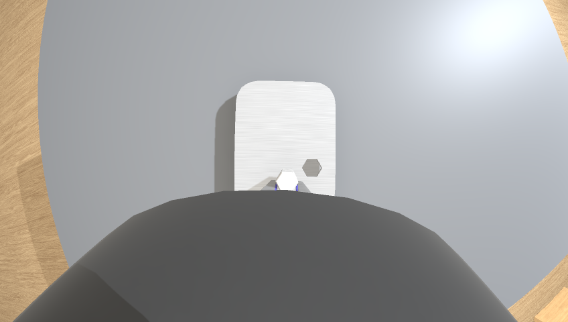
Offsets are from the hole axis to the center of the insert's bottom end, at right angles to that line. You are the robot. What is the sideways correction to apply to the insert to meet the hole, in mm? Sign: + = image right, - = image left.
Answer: +19.1 mm
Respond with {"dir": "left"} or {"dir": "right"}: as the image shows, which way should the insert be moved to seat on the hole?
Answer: {"dir": "right"}
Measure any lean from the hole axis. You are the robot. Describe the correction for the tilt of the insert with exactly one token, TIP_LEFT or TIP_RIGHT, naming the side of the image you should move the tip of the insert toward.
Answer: TIP_LEFT
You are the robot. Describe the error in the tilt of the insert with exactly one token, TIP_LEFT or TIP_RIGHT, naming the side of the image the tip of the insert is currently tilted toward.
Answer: TIP_RIGHT
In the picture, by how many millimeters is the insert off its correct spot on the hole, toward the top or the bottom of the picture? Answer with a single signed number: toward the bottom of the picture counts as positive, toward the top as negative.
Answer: +5.9 mm
